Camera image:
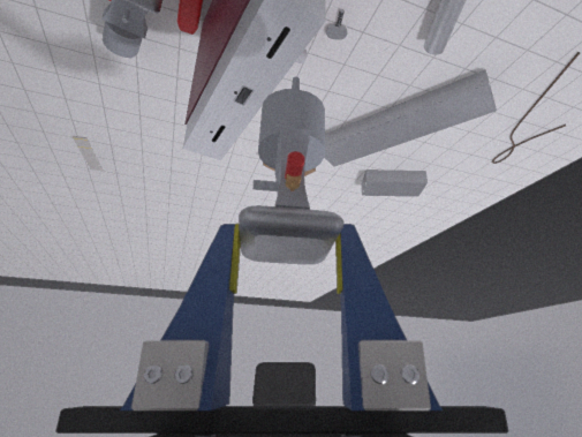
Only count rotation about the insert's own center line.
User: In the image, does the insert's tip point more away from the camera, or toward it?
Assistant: away

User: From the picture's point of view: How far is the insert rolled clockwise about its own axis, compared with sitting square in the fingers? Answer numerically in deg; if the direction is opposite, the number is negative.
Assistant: 8
